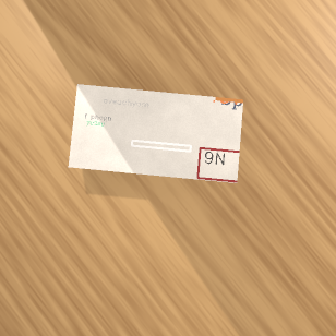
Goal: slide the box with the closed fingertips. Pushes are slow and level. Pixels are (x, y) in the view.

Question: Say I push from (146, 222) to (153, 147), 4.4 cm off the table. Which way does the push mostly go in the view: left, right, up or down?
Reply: up

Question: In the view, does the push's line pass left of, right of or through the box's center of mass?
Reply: Through it

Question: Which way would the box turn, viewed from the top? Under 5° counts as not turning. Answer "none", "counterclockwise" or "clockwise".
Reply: none
